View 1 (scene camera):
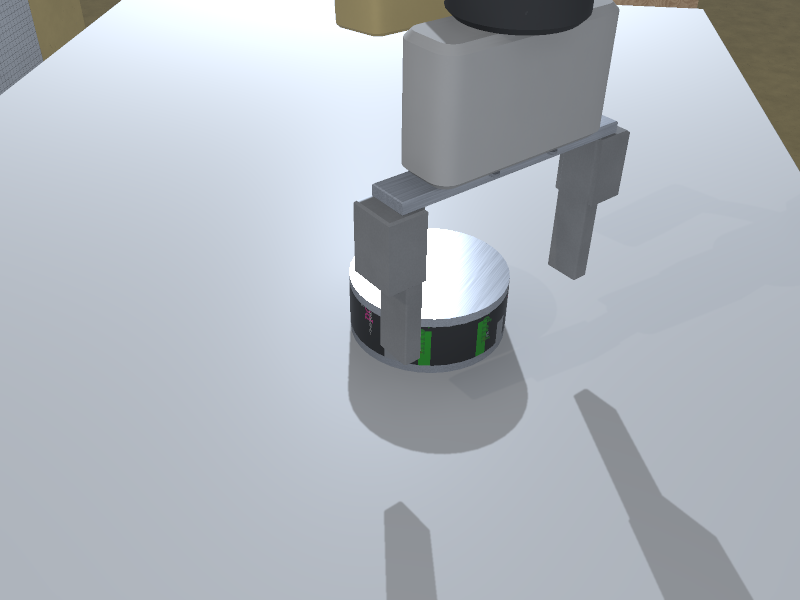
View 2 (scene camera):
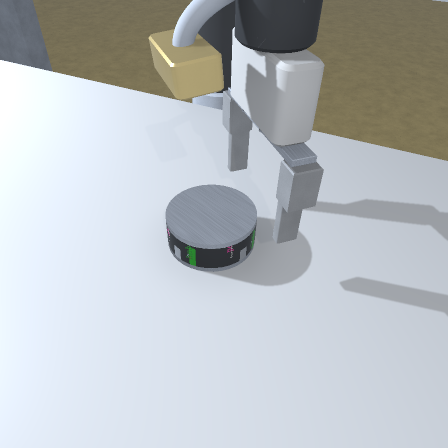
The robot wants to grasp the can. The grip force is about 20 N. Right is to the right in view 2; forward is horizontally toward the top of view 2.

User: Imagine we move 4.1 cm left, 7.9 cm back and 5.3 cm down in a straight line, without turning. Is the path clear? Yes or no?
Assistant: No
